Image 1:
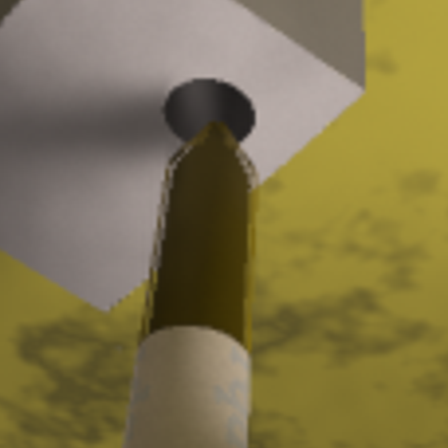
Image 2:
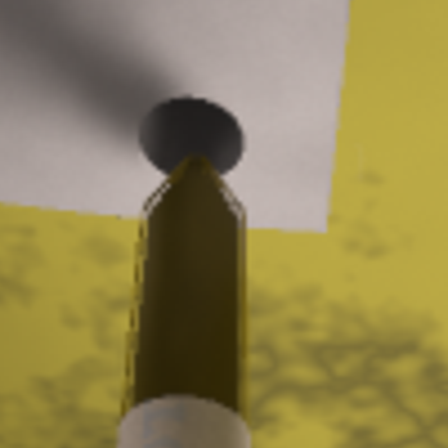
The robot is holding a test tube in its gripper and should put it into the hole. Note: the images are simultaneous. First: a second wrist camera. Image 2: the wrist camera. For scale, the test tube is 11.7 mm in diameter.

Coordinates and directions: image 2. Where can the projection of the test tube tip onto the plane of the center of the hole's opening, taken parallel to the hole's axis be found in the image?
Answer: x=198, y=147
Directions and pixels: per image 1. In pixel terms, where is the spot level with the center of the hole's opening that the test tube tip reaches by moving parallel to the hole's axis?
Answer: x=218, y=114
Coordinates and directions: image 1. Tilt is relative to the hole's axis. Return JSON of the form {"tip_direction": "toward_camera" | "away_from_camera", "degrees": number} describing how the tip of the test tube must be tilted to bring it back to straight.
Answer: {"tip_direction": "toward_camera", "degrees": 2}
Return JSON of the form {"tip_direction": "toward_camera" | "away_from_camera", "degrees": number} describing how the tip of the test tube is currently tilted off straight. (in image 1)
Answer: {"tip_direction": "away_from_camera", "degrees": 2}
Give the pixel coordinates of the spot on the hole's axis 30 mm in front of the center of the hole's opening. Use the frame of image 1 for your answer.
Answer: x=182, y=269
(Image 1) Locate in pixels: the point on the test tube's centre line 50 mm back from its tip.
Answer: x=187, y=420
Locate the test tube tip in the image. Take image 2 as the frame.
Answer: x=196, y=163
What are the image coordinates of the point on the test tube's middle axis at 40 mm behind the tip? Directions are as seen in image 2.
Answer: x=184, y=421
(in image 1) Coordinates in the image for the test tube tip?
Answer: x=216, y=129
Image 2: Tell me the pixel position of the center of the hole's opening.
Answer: x=191, y=140
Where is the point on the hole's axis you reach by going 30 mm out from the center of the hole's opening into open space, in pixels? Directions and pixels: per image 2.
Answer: x=167, y=312
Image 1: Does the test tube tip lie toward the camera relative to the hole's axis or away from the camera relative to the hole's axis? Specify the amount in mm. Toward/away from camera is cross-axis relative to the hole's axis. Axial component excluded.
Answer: toward, 0.3 mm
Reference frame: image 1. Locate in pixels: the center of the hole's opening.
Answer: x=209, y=114
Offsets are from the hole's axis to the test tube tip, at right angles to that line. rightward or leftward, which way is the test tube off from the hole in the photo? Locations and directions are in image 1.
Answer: rightward
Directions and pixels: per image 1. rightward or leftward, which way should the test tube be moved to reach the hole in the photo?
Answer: leftward
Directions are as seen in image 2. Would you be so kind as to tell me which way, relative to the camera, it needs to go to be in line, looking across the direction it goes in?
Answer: Toward the camera
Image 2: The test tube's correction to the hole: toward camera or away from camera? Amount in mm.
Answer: Toward camera, 0.9 mm.
